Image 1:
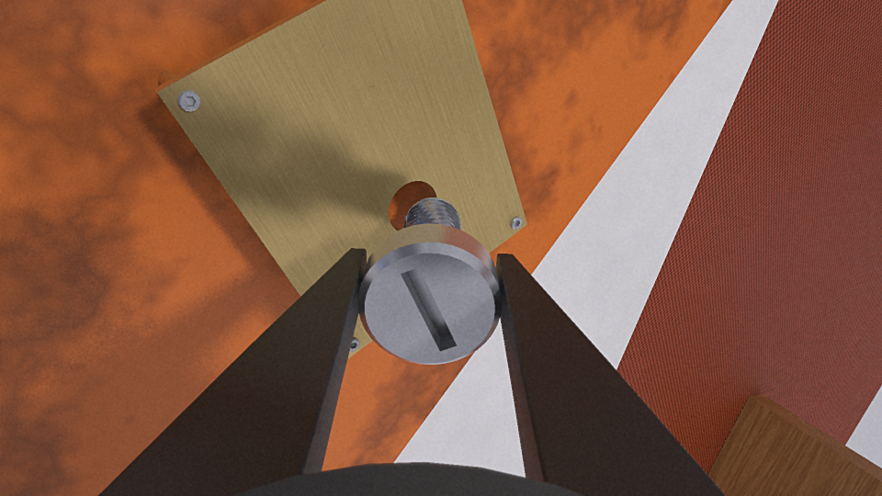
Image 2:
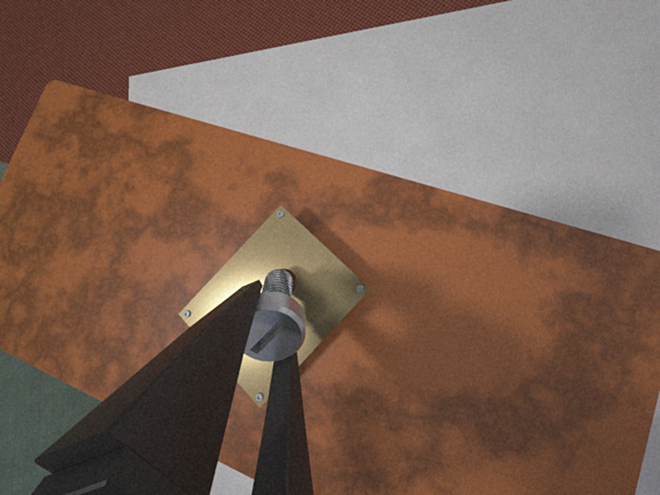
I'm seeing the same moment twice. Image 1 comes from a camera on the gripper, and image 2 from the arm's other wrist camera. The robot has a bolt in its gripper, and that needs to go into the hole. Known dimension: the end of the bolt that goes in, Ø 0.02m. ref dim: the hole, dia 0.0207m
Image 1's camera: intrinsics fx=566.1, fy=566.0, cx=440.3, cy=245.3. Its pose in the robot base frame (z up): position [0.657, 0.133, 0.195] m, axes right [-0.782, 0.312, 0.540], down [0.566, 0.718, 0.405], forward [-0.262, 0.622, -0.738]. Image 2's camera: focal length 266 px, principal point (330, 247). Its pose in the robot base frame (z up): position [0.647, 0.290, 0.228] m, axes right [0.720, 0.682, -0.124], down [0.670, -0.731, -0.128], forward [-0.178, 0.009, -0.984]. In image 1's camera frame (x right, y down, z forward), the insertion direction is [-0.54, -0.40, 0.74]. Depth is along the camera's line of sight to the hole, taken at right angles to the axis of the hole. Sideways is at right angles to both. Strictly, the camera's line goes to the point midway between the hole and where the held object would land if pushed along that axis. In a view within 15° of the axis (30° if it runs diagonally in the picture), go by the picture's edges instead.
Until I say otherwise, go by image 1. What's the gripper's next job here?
Swing the bolt's back end 20° toward the top of the picture and 27° to the far side, pivoting on its tip. Shift the bolt 1.2 mm to the near side. Then push it straight in.
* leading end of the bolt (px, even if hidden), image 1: (432, 222)
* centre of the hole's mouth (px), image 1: (413, 207)
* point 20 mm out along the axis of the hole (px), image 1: (443, 228)
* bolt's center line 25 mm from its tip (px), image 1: (431, 254)
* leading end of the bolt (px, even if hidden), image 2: (279, 280)
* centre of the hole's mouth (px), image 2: (283, 282)
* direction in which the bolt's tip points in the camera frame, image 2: [-0.08, -0.40, 0.91]
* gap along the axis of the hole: 12.3 mm
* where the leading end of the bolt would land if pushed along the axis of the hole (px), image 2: (284, 280)
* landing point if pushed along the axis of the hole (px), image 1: (415, 209)
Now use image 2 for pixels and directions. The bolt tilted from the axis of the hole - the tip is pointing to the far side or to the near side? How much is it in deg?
13° to the far side
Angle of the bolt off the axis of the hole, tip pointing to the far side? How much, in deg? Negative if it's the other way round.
13
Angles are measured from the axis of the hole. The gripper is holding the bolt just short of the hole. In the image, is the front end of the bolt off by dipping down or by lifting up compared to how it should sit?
up
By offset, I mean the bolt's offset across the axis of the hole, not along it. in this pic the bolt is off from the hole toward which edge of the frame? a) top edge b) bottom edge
a
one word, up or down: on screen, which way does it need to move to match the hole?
down
